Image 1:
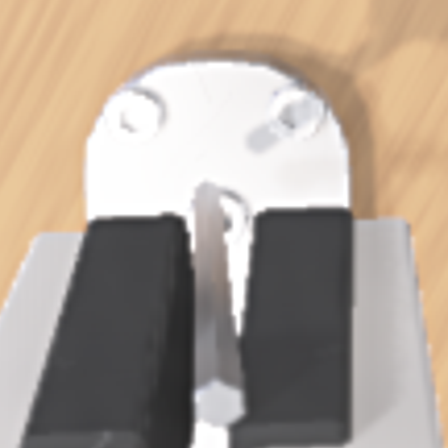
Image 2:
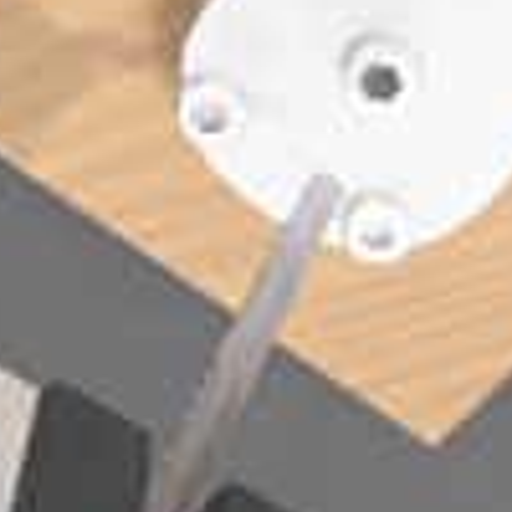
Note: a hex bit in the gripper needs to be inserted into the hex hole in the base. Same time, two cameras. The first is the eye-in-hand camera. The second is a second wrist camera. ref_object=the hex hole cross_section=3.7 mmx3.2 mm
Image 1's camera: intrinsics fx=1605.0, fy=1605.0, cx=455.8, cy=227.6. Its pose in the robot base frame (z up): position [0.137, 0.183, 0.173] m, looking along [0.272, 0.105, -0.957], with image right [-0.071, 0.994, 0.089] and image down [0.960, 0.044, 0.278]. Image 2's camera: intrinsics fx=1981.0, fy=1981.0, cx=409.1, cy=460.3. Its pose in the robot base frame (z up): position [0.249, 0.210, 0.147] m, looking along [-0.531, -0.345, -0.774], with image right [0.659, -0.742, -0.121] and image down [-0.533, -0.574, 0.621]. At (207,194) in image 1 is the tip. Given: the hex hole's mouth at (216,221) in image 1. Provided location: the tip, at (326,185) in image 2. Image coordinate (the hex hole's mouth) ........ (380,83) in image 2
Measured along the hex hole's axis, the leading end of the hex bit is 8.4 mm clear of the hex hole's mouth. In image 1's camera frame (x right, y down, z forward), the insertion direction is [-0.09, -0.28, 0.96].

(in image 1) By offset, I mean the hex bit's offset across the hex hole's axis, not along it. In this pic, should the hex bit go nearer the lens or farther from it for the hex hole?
Farther
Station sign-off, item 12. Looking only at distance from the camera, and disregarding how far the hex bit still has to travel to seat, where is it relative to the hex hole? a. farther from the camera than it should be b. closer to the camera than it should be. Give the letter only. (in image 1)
b
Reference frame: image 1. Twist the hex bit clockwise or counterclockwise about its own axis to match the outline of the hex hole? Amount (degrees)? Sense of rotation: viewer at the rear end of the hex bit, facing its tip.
Unclear from this view: probably between 29 degrees clockwise and 3 degrees counterclockwise. I'd look again from closer, or from another side.
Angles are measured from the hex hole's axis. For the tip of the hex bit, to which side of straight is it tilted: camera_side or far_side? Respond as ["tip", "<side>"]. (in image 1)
["tip", "far_side"]
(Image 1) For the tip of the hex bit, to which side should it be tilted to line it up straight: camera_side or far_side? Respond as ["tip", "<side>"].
["tip", "camera_side"]
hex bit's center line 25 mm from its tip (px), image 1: (210,247)
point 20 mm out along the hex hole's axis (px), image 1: (204,281)
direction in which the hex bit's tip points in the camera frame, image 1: [-0.16, -0.19, 0.97]
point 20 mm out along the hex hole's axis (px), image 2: (341,222)
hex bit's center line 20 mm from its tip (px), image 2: (248,341)
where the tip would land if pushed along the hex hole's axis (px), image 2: (342,129)
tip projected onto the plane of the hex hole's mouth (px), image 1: (212,173)
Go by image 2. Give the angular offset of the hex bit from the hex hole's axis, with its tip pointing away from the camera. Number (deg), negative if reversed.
-3
